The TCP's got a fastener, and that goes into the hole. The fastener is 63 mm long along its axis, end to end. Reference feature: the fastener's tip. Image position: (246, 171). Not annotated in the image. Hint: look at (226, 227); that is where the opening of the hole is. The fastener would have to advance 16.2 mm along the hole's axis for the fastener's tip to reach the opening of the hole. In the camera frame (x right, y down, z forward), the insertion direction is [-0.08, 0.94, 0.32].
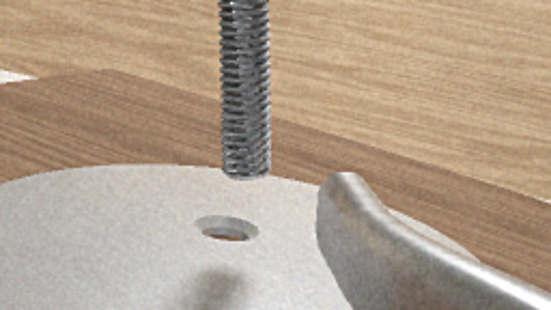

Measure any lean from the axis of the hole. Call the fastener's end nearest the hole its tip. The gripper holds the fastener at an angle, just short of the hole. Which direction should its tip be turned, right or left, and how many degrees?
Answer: Left, 7.4 degrees
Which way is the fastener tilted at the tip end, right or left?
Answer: Right
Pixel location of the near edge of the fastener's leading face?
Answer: (245, 181)
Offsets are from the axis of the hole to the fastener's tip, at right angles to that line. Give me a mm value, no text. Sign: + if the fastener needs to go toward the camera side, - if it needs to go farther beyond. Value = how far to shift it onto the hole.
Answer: -10
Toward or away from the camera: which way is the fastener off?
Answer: Toward the camera
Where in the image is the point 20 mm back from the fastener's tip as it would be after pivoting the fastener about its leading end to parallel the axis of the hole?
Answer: (258, 72)
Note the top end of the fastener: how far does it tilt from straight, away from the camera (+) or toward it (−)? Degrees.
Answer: -5.1°
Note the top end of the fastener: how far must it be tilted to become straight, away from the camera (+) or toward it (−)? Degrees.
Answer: 5.1°
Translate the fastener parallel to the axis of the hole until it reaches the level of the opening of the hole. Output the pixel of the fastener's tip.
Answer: (236, 247)
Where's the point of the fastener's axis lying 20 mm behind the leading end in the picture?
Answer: (245, 73)
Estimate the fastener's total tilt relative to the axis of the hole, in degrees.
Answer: 8.9
